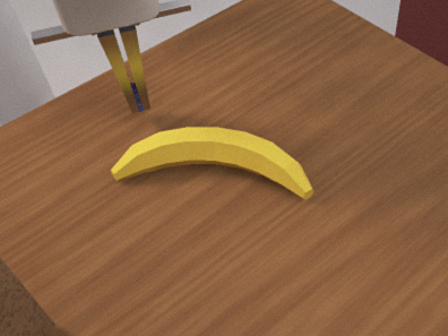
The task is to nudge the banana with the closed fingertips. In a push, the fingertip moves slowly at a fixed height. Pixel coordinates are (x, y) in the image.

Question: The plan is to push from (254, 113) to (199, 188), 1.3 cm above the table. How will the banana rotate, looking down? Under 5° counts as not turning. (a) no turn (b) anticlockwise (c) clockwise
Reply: c
